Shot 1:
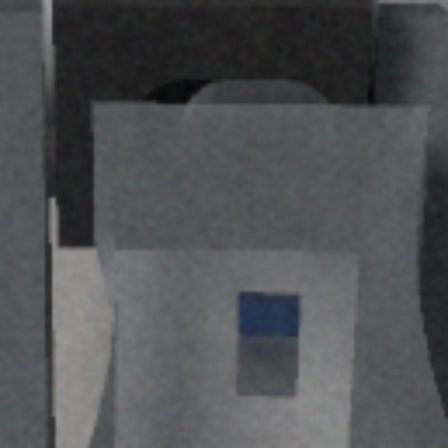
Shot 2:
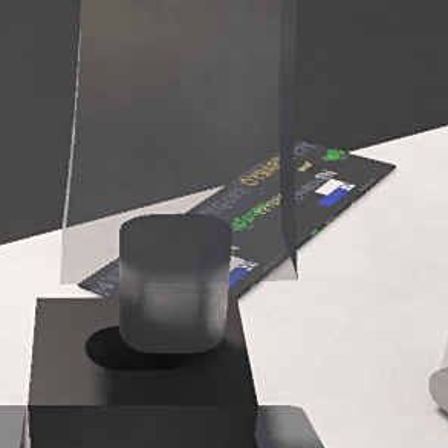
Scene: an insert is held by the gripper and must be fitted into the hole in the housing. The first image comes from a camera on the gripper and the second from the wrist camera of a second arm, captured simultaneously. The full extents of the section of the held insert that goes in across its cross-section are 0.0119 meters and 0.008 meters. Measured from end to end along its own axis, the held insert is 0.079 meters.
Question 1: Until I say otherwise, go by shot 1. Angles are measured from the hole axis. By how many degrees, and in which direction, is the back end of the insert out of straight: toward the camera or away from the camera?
2.4°, toward the camera
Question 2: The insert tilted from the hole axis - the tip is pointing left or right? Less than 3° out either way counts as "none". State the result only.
none
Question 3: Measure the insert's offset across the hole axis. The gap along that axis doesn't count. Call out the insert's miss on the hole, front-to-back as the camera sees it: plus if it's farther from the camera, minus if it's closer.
-0.8 mm
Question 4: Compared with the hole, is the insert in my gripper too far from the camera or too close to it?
It's too close to the camera.
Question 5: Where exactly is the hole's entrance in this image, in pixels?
[210, 132]
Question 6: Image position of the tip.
[257, 126]
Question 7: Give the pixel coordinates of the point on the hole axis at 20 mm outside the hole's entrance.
[212, 245]
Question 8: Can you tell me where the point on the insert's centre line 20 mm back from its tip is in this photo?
[261, 229]
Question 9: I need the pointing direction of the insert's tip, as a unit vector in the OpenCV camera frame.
[0.03, -0.50, 0.87]
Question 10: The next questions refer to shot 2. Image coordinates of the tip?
[171, 334]
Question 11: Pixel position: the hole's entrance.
[139, 347]
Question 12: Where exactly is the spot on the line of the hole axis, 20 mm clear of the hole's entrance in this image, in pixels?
[145, 185]
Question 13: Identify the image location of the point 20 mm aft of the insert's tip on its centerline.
[178, 166]
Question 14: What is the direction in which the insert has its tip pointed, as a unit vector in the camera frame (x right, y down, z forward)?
[0.02, 0.79, 0.62]
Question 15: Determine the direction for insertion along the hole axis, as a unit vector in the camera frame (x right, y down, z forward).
[0.00, 0.76, 0.65]
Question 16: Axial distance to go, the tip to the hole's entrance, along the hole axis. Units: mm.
1.1 mm
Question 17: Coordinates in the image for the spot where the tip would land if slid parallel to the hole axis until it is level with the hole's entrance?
[171, 342]
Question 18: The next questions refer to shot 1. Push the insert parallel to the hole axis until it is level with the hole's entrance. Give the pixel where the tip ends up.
[257, 120]
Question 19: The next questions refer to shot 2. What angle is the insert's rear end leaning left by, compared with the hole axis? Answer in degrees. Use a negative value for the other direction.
1.1
